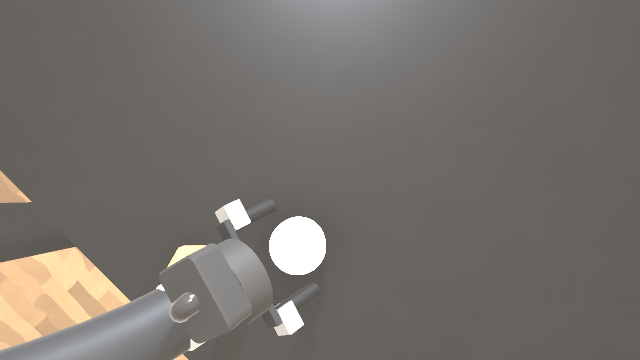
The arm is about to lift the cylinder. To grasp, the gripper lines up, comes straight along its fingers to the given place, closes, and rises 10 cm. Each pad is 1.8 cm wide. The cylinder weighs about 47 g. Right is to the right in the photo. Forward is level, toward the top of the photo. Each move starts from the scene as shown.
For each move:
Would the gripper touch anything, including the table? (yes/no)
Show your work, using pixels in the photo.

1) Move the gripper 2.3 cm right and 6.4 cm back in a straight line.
Path of the gripper's tip: (292, 247) to (317, 317)
Height above the table: 1.8 cm to 1.8 cm
After 1.3 cm, a finger hits the cylinder at (279, 225).
Answer: yes

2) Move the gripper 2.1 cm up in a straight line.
Path of the gripper's tip: (292, 247) to (290, 250)
Height above the table: 1.8 cm to 4.0 cm
Nothing is in the way.
Answer: no
